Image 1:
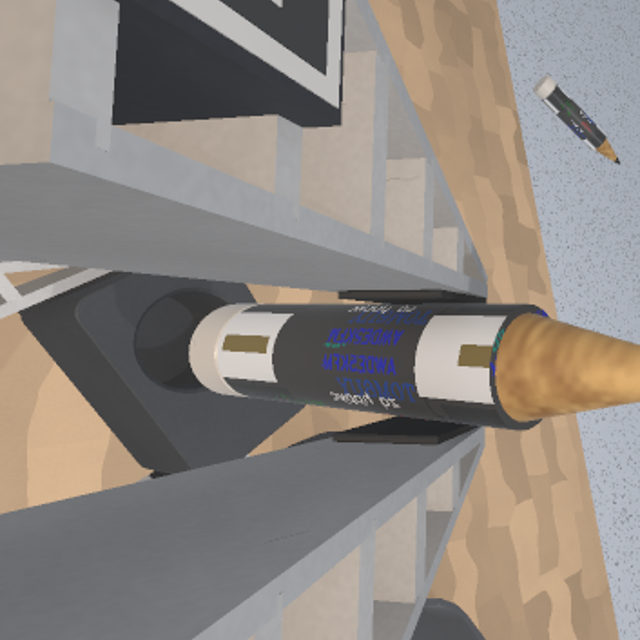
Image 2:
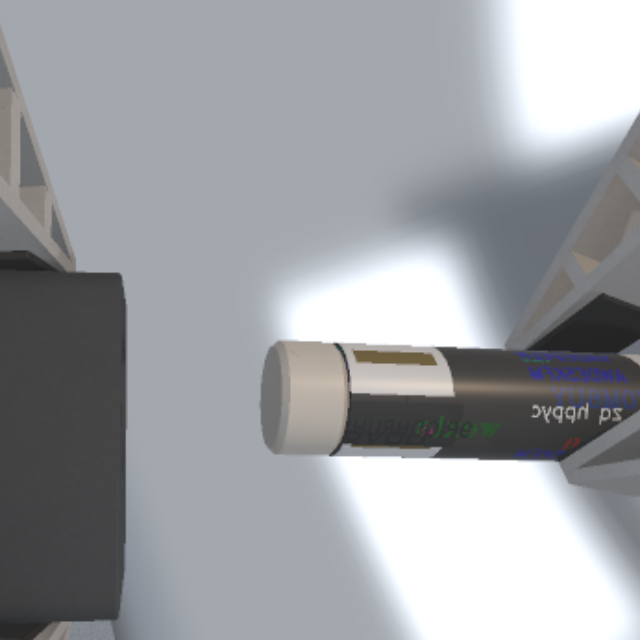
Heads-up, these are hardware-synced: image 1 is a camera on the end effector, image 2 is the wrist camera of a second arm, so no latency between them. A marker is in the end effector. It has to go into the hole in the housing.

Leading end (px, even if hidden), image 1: [235, 348]
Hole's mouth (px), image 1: [196, 339]
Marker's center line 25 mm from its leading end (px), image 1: [314, 353]
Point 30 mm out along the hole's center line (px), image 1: [275, 340]
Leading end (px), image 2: [270, 397]
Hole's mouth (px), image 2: [123, 404]
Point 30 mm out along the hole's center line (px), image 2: [295, 405]
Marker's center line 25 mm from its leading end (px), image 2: [415, 401]
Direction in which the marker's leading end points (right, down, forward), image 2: [-1.00, -0.03, -0.08]
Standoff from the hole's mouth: 24.4 mm
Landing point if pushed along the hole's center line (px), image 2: [122, 396]
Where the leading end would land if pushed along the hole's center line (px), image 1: [172, 347]
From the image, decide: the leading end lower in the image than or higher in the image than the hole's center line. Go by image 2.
Higher
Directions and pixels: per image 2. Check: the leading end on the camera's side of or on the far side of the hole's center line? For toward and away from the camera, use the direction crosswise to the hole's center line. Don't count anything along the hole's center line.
Camera's side
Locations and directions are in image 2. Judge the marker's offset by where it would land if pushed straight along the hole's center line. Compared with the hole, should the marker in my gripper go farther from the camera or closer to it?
It should go farther from the camera.
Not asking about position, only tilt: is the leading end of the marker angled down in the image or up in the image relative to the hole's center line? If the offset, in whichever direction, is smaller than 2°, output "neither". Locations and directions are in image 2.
neither
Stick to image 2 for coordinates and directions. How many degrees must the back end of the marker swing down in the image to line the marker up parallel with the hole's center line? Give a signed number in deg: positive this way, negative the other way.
-1
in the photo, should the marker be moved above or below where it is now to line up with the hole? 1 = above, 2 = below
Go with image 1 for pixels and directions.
1
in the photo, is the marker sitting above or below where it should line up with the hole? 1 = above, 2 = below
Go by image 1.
2
